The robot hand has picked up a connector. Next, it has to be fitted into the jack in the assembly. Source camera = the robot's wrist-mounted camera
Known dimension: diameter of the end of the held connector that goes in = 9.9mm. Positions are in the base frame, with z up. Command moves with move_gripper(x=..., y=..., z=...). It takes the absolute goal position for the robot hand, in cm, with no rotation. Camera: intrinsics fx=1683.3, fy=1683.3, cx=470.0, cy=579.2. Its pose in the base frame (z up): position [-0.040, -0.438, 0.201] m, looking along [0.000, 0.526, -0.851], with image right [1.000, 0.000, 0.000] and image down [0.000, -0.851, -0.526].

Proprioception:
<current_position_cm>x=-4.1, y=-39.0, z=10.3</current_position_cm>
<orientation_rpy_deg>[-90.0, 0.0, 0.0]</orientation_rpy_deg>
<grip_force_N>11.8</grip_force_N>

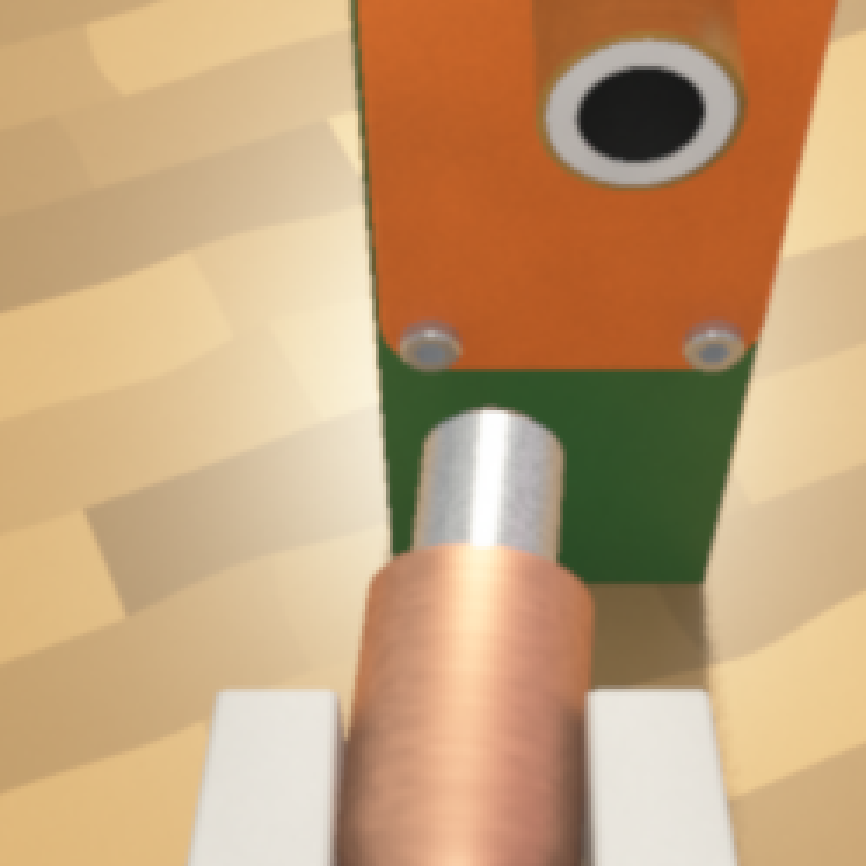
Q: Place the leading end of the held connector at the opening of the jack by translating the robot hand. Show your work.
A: Now at x=-4.1, y=-39.0, z=10.3
Move by x=1.2, y=3.3, z=0.0
x: -4.1 + 1.2 = -2.9
y: -39.0 + 3.3 = -35.7
z: 10.3 + 0.0 = 10.3
Answer: move_gripper(x=-2.9, y=-35.7, z=10.3)
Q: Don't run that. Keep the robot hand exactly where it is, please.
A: move_gripper(x=-4.1, y=-39.0, z=10.3)
